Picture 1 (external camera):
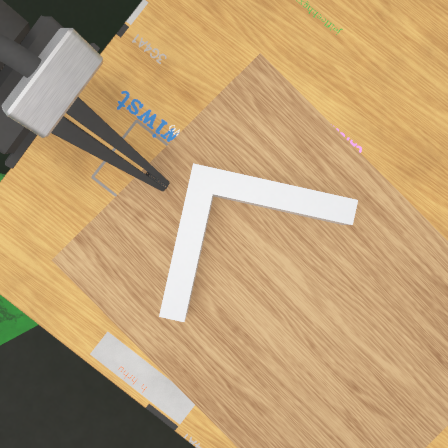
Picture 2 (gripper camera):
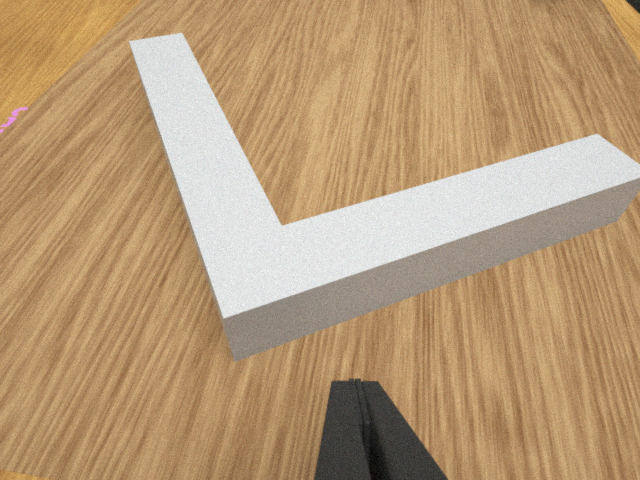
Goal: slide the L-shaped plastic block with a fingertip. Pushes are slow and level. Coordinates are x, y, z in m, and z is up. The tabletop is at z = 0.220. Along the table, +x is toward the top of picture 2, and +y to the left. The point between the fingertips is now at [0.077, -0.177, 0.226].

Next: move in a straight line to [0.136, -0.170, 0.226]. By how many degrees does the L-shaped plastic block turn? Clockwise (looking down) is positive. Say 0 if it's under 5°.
0
